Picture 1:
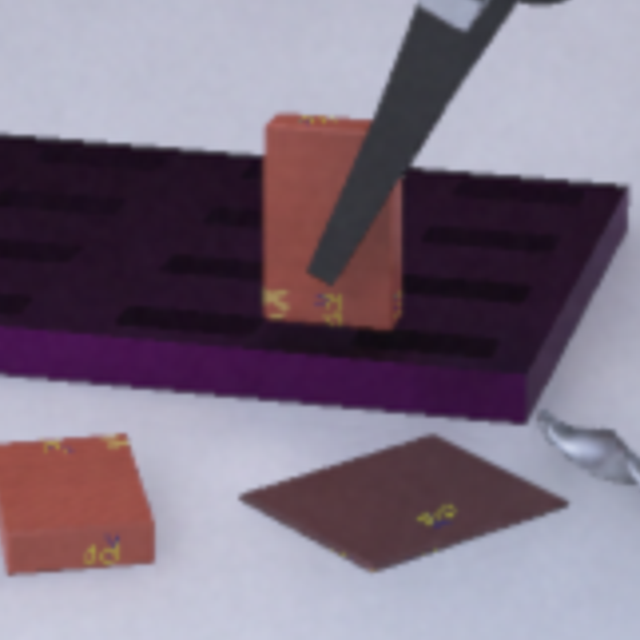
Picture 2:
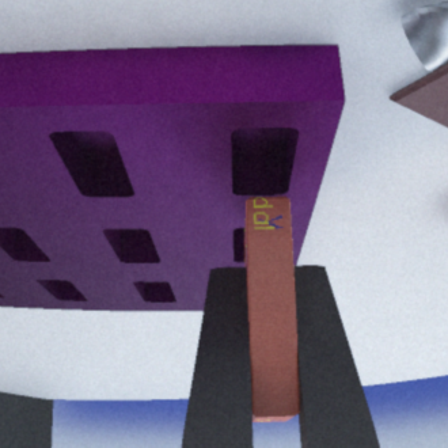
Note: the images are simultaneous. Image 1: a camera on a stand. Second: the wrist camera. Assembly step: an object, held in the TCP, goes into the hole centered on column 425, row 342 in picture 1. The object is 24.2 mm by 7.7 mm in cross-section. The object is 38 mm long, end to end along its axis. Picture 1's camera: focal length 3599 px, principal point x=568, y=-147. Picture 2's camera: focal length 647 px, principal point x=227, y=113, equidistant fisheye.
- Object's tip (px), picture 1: x=332, y=319
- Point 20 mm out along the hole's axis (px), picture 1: x=427, y=239
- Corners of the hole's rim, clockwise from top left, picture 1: x=361, y=325, x=503, y=338, x=491, y=359, x=347, y=346
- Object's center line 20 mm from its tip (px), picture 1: x=333, y=216
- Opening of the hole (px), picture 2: x=262, y=165
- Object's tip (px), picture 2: x=265, y=218
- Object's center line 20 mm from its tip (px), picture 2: x=269, y=321
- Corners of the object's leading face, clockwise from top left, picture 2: x=249, y=196, x=286, y=196, x=278, y=237, x=247, y=238
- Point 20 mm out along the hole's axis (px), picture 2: x=267, y=280
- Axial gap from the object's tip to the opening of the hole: 3.3 mm
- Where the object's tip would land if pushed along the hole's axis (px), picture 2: x=264, y=202
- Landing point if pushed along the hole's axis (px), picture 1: x=332, y=336
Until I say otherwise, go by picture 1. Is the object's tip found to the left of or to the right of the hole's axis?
Left
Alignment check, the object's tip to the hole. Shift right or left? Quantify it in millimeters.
17.1 mm right
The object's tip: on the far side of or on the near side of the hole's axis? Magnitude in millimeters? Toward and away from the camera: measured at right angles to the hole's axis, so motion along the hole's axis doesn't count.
3.1 mm to the far side
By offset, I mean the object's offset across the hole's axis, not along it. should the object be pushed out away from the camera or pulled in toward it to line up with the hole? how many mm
pulled in toward the camera, 3.1 mm
